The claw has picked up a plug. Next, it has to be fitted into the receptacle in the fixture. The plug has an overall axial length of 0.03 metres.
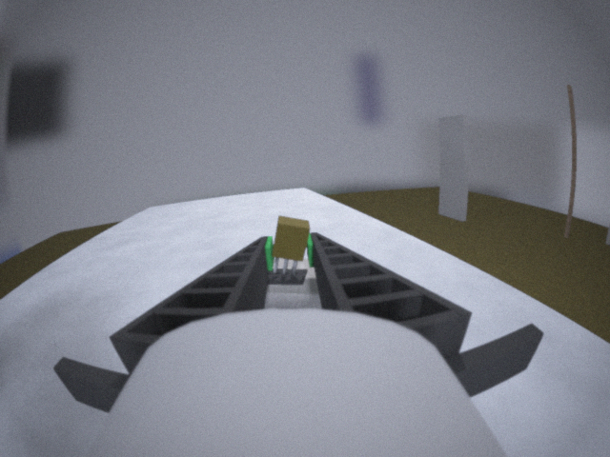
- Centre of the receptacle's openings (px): (285,275)
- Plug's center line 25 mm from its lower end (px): (292,229)
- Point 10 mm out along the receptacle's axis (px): (283,259)
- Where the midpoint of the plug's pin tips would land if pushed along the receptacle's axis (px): (285,276)
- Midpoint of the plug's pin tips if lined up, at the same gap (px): (284,269)
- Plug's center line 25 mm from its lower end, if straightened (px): (280,227)
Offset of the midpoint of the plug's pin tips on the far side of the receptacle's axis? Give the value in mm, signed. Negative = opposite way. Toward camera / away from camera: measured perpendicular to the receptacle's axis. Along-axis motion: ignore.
-0.8
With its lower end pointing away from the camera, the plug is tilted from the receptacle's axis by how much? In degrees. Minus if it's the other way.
9
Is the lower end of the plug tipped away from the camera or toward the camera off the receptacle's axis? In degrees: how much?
Away, 9°
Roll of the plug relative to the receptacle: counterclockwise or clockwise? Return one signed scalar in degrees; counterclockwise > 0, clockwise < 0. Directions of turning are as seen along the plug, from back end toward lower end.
12
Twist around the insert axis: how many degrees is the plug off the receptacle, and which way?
12°, counterclockwise
